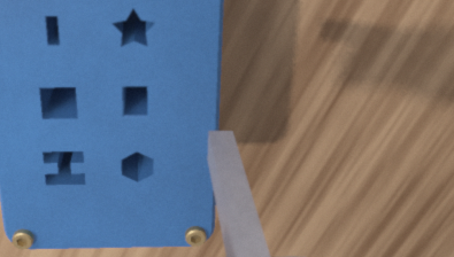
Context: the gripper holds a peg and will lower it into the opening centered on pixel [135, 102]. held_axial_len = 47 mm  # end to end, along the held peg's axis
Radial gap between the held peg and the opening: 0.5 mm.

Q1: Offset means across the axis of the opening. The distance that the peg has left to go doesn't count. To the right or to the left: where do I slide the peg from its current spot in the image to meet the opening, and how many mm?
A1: To the left, 17.7 mm

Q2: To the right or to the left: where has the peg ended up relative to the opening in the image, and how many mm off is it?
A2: To the right, 17.7 mm
